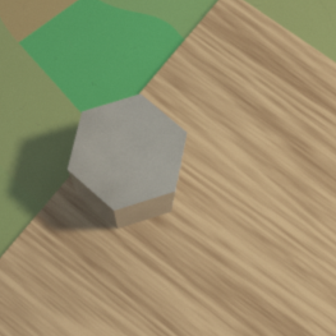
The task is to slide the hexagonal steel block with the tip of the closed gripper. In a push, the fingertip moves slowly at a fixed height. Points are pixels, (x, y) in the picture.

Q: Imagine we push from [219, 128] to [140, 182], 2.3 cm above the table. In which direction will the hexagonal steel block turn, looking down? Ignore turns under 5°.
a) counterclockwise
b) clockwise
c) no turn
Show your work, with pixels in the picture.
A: In the picture, it goes mostly left.
The center of mass is at [128, 164].
The push's line passes below the center of mass.
Pushing left, below the center of mass, turns it clockwise.
Answer: b
